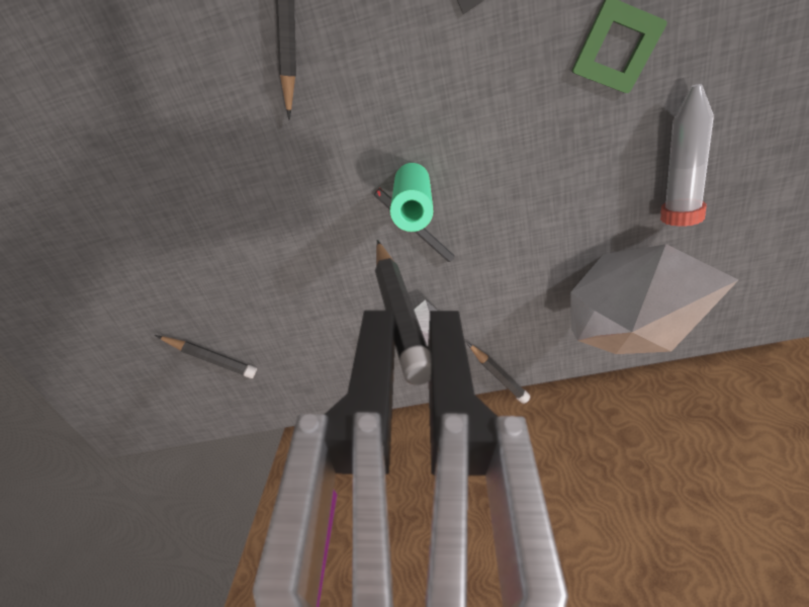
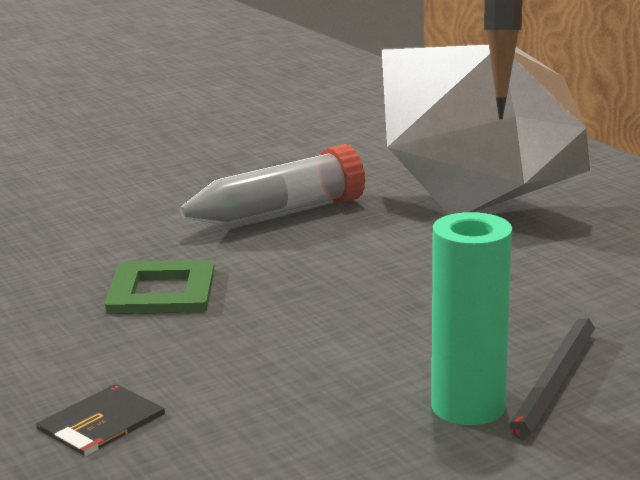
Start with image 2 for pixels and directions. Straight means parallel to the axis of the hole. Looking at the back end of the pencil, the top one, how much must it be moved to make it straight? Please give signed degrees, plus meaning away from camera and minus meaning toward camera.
-14°
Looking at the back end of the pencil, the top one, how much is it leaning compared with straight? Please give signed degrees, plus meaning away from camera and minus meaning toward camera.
+14°
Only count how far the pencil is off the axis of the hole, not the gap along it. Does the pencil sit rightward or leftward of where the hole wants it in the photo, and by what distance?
Rightward, 7.3 mm
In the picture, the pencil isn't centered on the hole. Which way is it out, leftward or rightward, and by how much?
Rightward, 7.3 mm
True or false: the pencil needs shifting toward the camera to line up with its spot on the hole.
False
